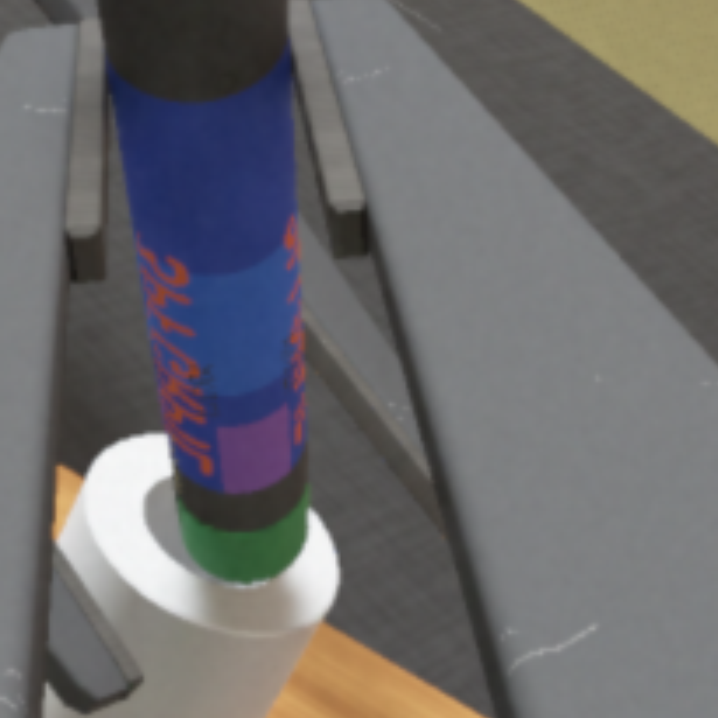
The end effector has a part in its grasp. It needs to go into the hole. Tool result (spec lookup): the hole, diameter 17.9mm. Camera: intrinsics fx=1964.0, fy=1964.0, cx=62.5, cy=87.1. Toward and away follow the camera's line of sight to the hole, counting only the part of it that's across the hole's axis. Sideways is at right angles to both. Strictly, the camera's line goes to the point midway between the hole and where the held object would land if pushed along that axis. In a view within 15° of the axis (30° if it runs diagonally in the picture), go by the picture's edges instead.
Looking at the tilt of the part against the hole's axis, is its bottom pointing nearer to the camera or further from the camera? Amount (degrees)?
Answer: 30 deg further
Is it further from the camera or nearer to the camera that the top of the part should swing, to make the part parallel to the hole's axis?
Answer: Further
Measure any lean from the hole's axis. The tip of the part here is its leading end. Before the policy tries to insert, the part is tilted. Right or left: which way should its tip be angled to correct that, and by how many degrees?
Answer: Left, 14 degrees
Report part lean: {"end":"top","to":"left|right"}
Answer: {"end":"top","to":"left"}
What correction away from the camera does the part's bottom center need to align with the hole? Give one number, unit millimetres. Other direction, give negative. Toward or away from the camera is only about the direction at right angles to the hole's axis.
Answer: 3
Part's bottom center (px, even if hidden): x=245, y=526
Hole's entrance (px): x=213, y=528
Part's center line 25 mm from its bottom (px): x=234, y=419
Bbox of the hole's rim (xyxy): [141, 473, 284, 587]
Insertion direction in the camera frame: [-0.33, 0.81, 0.48]
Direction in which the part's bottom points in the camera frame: [0.12, 0.62, 0.78]
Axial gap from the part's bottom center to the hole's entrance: 5 mm
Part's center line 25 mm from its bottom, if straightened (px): x=332, y=362
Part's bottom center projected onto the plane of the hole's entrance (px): x=229, y=558
